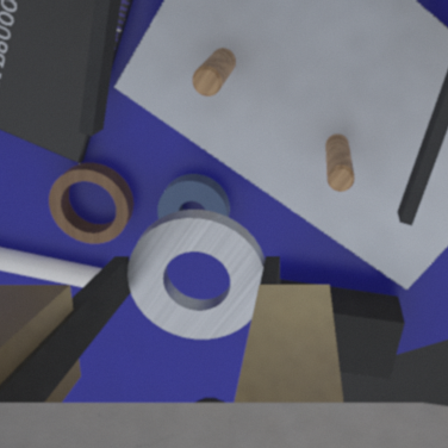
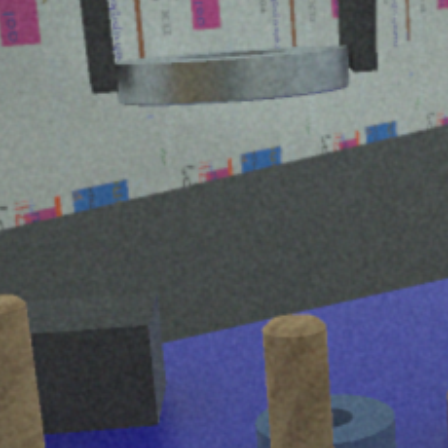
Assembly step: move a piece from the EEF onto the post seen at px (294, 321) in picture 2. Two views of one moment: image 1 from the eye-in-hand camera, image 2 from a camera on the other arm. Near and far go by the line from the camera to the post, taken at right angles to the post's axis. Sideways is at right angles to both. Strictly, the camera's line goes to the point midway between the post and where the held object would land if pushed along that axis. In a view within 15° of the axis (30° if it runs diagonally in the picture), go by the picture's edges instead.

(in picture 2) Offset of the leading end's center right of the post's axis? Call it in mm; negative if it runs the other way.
-5.7

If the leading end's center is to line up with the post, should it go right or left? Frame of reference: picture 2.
Right

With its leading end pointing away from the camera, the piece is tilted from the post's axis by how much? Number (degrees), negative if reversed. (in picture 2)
-0.9

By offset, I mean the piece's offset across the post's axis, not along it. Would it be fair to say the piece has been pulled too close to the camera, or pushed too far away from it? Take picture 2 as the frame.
pushed
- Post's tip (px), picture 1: (206, 81)
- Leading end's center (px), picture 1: (200, 271)
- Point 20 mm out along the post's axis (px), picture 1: (193, 97)
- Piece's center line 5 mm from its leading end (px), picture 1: (197, 280)
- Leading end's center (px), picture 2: (235, 93)
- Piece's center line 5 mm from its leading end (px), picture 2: (231, 59)
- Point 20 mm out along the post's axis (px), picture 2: (283, 156)
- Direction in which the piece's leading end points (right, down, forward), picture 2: [0.06, 0.96, 0.26]
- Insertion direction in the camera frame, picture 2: [0.04, 0.96, 0.28]
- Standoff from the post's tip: 23.9 mm
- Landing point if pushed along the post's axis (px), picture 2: (247, 248)
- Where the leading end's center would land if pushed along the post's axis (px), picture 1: (213, 234)

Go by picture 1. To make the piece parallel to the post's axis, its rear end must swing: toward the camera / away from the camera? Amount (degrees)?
Toward, 0.5 deg
